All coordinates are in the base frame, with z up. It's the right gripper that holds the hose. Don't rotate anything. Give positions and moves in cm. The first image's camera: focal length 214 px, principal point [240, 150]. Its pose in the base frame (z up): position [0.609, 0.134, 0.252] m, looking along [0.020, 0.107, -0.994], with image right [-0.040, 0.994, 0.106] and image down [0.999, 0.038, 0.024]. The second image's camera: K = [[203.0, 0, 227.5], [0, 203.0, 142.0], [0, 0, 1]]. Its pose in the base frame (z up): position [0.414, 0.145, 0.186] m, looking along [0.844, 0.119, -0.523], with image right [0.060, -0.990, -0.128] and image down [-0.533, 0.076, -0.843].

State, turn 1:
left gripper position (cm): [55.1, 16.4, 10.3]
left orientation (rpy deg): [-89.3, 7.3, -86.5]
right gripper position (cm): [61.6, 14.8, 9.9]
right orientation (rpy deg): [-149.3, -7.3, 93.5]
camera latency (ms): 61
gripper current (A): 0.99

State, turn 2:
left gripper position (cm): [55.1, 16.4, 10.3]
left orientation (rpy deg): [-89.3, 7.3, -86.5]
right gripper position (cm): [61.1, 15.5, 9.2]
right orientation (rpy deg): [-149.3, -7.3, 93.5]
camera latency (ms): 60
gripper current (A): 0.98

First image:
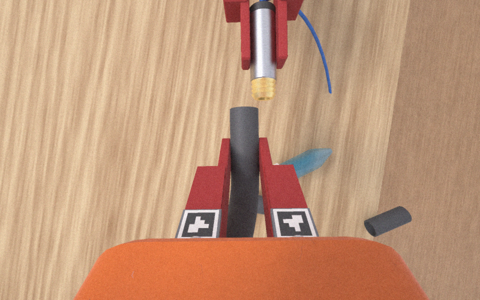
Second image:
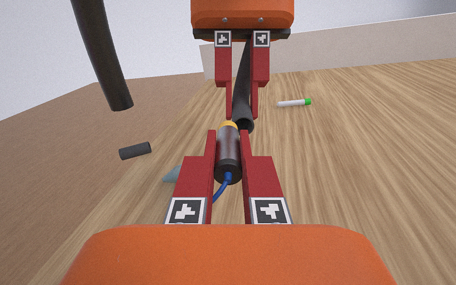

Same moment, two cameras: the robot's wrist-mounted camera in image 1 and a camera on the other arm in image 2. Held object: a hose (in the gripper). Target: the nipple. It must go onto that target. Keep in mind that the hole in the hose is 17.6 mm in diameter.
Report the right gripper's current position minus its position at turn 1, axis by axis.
[-0.5, 0.7, -0.7]

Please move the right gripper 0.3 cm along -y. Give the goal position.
[61.1, 15.2, 9.2]
